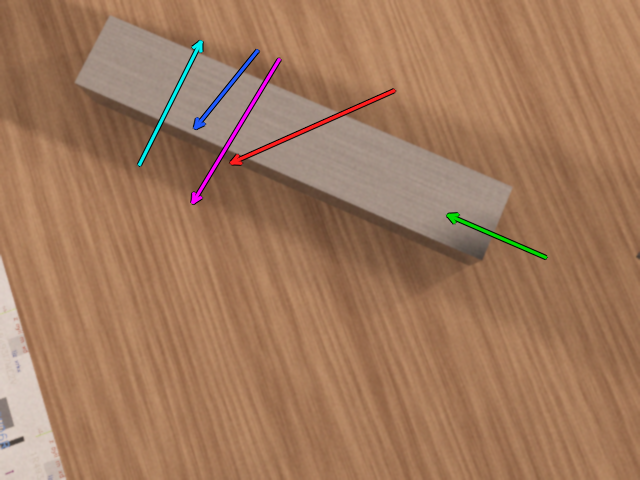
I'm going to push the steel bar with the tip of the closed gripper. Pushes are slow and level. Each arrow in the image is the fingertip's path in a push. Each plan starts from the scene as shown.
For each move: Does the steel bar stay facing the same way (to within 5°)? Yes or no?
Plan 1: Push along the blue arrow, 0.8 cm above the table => No
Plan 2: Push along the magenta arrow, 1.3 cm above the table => No
